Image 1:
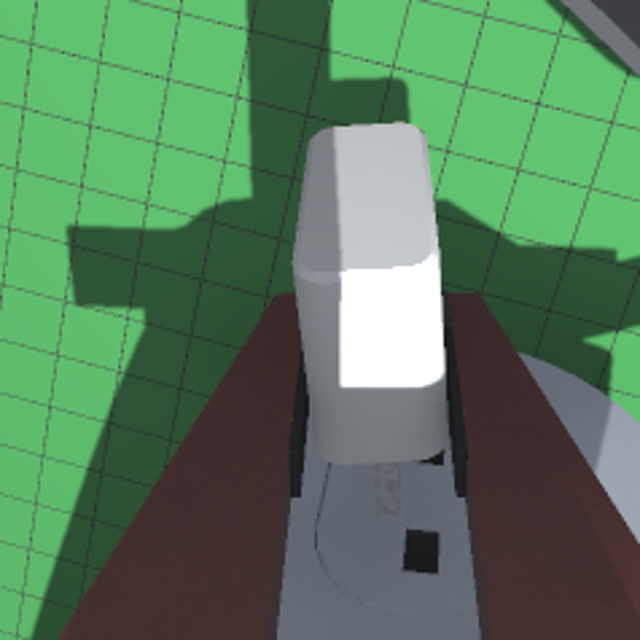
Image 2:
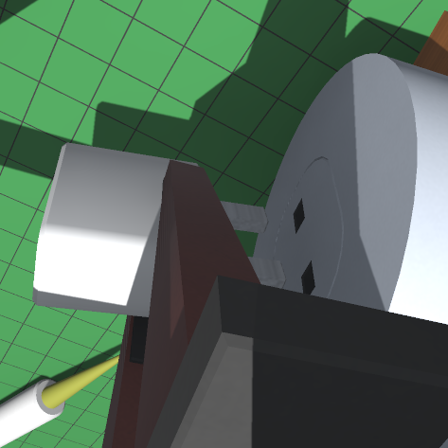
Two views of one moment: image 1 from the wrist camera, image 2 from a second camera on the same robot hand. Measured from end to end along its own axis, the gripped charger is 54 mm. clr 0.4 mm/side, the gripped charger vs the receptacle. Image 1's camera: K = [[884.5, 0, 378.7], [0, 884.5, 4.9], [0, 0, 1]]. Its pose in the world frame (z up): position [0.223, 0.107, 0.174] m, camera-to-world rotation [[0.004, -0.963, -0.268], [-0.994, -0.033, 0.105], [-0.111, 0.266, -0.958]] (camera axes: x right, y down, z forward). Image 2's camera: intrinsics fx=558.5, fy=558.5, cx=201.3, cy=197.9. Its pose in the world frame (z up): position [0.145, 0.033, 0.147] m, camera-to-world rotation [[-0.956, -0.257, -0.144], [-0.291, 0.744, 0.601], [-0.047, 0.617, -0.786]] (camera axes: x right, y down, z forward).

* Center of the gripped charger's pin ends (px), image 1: [388, 447]
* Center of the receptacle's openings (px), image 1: [425, 495]
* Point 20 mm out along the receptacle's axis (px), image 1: [428, 396]
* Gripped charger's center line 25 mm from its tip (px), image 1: [378, 334]
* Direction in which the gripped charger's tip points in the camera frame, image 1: [0.07, 0.93, 0.36]
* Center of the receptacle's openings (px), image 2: [303, 246]
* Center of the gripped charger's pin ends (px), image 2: [273, 246]
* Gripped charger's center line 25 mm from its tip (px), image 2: [172, 233]
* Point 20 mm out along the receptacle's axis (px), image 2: [220, 224]
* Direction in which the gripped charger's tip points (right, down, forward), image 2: [0.97, 0.14, 0.19]
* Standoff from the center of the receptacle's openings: 4 mm
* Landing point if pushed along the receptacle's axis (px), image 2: [289, 250]
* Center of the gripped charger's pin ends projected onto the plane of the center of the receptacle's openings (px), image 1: [387, 467]
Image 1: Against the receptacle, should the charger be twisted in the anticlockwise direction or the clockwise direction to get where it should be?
clockwise
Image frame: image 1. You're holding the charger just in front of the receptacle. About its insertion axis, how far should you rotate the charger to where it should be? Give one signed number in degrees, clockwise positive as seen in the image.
+6°
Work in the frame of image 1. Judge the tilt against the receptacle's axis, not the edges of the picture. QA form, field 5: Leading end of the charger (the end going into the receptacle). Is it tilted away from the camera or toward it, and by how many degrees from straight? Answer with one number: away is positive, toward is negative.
6°
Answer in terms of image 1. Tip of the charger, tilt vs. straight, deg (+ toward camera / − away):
-6°
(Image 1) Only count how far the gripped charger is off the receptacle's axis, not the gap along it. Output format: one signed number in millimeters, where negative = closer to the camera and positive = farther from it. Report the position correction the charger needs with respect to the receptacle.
-6
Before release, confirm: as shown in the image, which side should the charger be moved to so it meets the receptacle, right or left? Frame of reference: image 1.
Right
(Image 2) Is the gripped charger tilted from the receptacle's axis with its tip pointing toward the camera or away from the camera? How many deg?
3 deg away
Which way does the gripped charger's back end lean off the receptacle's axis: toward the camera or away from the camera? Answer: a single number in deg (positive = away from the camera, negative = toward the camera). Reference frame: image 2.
-3
